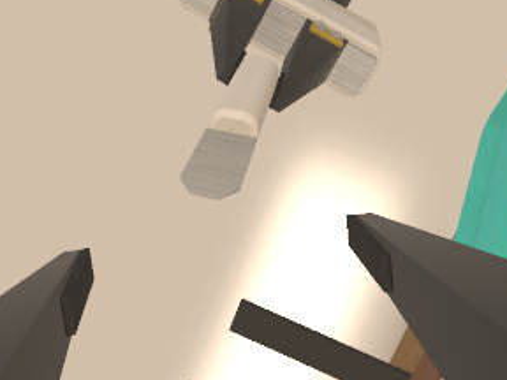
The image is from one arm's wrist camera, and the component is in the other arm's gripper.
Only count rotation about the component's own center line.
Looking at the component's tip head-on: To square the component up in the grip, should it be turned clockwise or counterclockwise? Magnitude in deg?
18° clockwise
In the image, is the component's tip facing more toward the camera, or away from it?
Toward
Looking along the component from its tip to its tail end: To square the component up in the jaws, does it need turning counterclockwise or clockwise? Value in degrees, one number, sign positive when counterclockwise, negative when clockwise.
-18
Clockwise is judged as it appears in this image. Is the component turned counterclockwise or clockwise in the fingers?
Counterclockwise
